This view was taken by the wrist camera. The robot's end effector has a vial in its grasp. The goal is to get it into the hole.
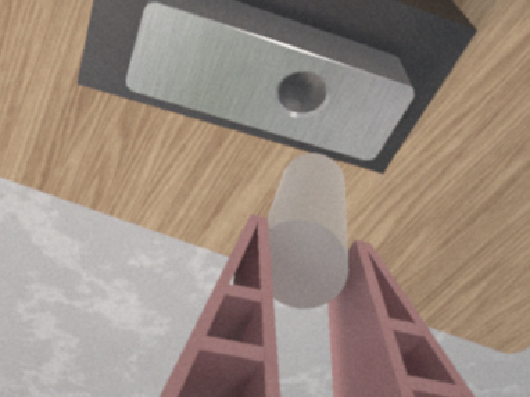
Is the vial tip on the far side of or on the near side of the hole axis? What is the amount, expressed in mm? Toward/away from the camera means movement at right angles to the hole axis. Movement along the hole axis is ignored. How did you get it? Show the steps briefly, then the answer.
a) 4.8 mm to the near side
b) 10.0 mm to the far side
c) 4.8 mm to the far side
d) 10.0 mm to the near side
Tip at (313, 182), hole at (302, 94)
Gap along the axis ≈ 58.2 mm
Pushed straight in, it lands at (299, 71)
Its miss has a component of 23.4 px to the near side
Scale that way ≈ 2.34 px/mm
Offset = 23.4 / 2.34 = 10.0 mm
Final answer: d

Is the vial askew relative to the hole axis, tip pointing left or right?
Right

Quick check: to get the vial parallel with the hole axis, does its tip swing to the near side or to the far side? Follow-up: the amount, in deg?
25° to the near side
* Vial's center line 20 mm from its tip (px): (309, 210)
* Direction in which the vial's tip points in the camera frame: [0.14, -0.14, 0.98]
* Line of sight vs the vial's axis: 18°
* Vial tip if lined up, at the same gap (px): (316, 210)
